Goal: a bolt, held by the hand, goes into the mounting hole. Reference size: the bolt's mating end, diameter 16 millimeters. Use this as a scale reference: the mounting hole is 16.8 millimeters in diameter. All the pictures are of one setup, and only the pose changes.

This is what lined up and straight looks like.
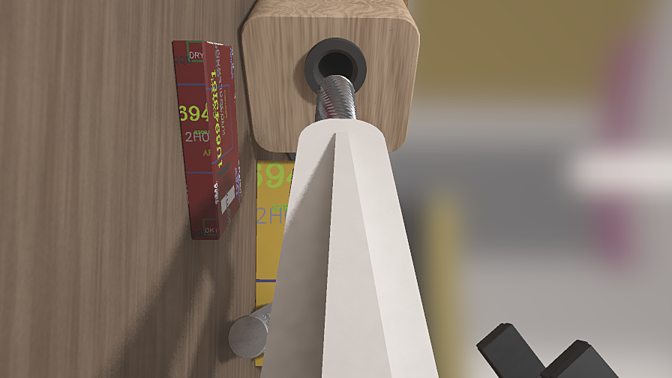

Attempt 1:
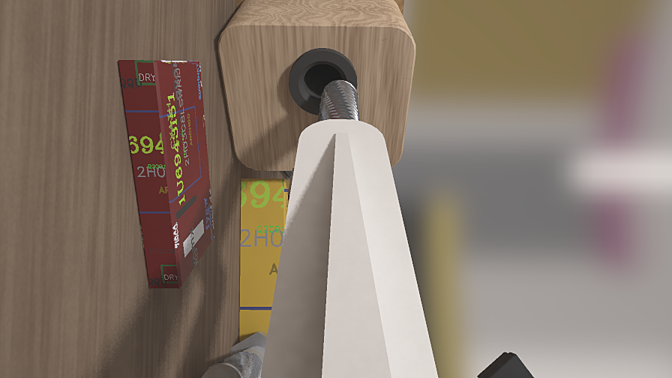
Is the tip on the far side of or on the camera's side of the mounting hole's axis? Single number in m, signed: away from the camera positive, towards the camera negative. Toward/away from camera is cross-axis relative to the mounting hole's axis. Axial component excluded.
0.0044
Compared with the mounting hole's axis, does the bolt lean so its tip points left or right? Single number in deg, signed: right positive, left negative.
2
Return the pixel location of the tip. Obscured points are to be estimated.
[339, 96]
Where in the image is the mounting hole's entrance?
[322, 84]

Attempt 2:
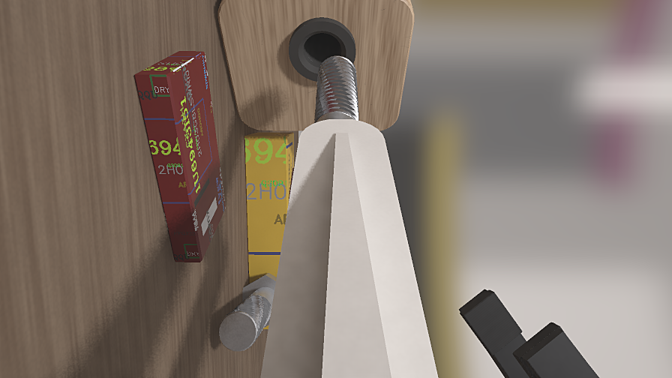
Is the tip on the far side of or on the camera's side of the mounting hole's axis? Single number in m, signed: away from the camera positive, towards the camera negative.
-0.0002
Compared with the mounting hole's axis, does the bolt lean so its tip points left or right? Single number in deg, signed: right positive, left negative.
0
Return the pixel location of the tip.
[337, 72]
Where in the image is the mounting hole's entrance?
[322, 53]
